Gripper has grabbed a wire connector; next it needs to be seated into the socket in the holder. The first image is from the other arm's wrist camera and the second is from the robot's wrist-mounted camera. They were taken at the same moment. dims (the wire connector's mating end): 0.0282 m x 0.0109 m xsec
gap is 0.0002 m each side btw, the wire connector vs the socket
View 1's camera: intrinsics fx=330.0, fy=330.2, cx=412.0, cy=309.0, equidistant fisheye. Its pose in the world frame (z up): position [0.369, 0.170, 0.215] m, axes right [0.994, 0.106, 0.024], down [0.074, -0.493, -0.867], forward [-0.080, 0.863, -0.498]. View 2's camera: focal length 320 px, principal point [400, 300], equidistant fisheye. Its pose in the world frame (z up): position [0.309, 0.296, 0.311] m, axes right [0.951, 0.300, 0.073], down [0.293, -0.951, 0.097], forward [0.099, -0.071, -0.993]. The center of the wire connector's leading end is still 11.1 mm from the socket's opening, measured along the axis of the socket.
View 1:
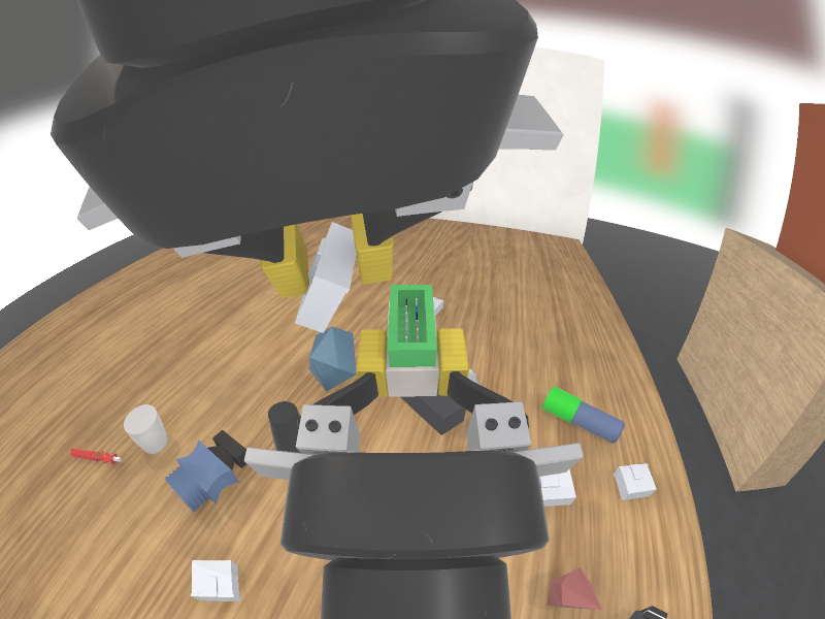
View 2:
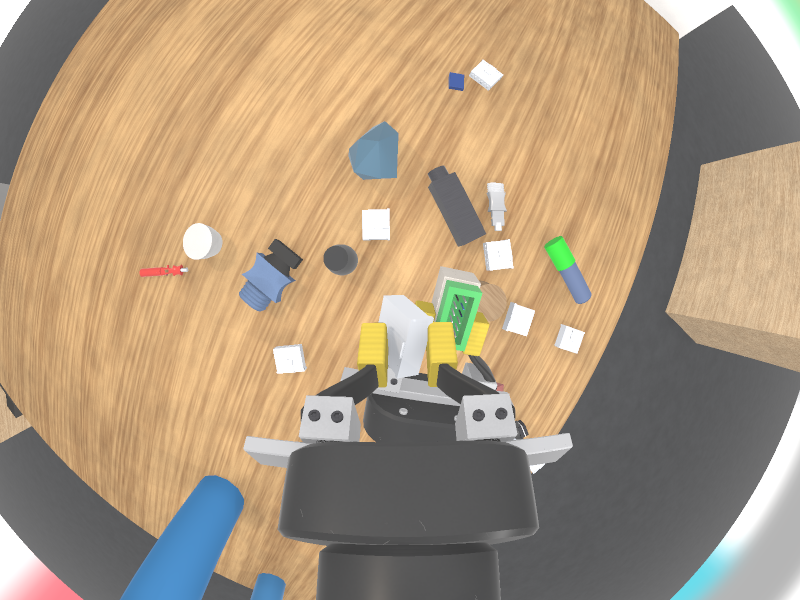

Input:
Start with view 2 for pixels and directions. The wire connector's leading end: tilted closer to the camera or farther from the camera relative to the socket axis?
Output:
Closer
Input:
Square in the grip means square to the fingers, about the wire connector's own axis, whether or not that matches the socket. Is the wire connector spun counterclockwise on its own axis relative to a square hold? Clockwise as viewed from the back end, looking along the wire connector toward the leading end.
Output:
No
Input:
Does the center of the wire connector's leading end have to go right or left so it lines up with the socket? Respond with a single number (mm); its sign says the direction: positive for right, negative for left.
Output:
+35.1
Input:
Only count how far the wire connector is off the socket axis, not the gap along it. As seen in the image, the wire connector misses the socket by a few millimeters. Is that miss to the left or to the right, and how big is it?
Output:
To the left, 35.1 mm
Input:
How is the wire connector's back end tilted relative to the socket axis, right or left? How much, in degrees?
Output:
28° right
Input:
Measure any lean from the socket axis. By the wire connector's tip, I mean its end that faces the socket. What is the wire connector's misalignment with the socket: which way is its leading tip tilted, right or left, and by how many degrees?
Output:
Left, 28 degrees
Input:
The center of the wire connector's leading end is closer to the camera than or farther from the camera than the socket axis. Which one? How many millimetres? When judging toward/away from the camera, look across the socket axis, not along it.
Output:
9.9 mm closer
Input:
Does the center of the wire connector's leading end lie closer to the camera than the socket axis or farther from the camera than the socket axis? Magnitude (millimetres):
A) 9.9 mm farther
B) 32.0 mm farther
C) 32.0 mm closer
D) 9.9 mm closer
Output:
D
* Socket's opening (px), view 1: [411, 314]
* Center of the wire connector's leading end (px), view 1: [316, 300]
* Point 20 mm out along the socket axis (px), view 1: [411, 276]
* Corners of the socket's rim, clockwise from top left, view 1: [398, 290], [424, 289], [427, 342], [396, 342]
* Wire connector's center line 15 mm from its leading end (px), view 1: [328, 273]
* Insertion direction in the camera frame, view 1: [0.01, 0.69, 0.72]
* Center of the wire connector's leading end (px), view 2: [388, 321]
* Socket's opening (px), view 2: [457, 320]
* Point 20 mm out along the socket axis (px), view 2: [463, 338]
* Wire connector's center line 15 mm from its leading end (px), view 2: [402, 336]
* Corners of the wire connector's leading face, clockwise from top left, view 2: [383, 295], [403, 294], [392, 344], [373, 346]
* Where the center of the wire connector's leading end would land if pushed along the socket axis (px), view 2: [389, 312]
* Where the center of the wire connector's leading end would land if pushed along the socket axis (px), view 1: [322, 319]
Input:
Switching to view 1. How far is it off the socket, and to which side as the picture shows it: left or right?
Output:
36.1 mm to the left
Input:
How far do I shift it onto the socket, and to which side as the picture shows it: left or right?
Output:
36.1 mm to the right
